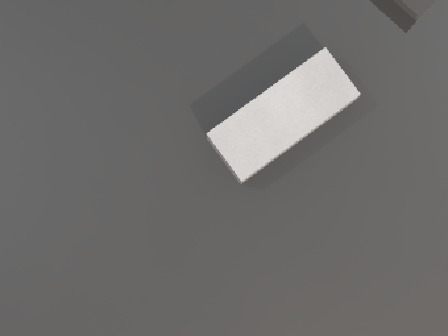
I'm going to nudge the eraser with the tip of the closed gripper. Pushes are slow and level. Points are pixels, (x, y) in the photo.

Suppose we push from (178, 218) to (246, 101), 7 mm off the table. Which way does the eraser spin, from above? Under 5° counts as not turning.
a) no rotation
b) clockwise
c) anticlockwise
b
